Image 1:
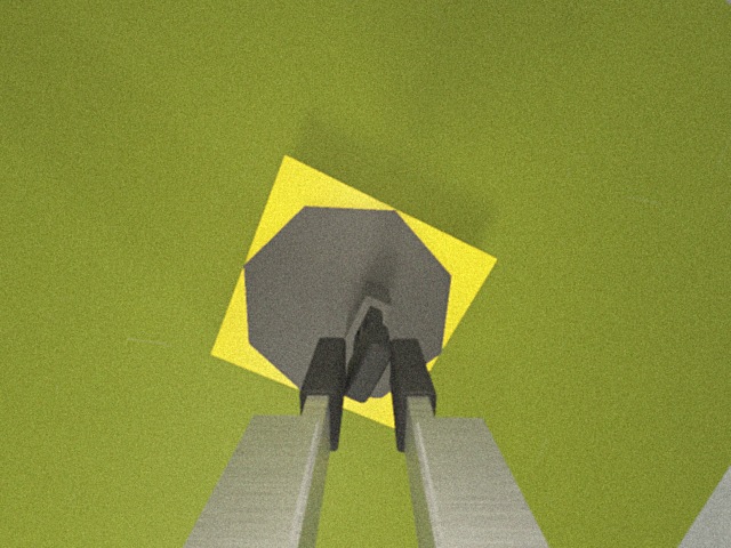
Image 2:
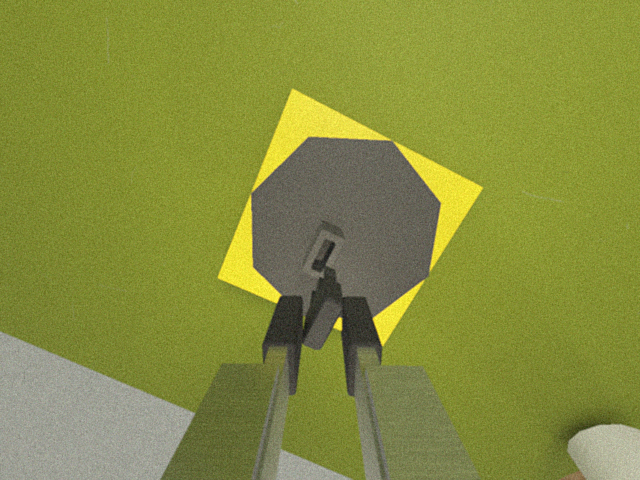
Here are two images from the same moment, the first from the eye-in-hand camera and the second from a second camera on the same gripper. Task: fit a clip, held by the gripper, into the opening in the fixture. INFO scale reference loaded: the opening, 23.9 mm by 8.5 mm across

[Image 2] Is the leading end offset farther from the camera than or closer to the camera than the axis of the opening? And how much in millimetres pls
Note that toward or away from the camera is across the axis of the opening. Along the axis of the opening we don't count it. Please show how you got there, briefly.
Image 2: leading end at (323, 281), opening at (323, 256)
Image 1: leading end at (367, 323), opening at (368, 324)
Let g be the gap along the axis, d the offset away from image 2's camera, and s the offset to the right in image 2
s ≈ 0.3 mm
In image 2 it looks 15.6 mm out along the axis: 0.32 g + 0.95 d = 15.6
In image 1 it looks -0.4 mm out along the axis: 0.42 g - 0.91 d - 0.01 s = -0.4
Solving: g = 20.0 mm, d = 9.7 mm
Final answer: 9.7 mm farther
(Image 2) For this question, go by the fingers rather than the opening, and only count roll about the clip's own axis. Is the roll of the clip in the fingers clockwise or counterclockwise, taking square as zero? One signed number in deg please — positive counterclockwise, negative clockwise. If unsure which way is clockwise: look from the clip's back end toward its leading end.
-25
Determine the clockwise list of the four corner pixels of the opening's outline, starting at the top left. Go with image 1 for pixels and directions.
(370, 305), (382, 310), (366, 343), (353, 337)
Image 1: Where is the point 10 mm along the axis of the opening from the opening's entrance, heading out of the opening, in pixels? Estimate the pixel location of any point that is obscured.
(368, 331)
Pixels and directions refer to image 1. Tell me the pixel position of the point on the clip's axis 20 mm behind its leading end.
(367, 342)
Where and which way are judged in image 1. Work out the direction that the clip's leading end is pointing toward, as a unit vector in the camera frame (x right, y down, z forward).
[0.01, -0.26, 0.97]
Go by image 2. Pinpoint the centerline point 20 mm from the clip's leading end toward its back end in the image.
(322, 296)
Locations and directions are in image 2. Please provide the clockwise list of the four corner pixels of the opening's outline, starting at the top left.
(325, 238), (336, 243), (321, 273), (310, 268)
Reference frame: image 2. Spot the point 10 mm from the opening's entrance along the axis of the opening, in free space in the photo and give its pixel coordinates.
(323, 261)
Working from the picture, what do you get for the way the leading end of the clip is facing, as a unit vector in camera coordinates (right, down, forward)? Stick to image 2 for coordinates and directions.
[0.02, -0.25, 0.97]
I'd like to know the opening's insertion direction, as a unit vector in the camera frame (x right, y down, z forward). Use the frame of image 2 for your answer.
[0.02, -0.26, 0.97]
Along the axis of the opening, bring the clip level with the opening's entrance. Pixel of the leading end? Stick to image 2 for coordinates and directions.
(323, 269)
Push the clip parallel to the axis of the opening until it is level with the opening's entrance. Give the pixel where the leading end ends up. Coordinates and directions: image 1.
(367, 309)
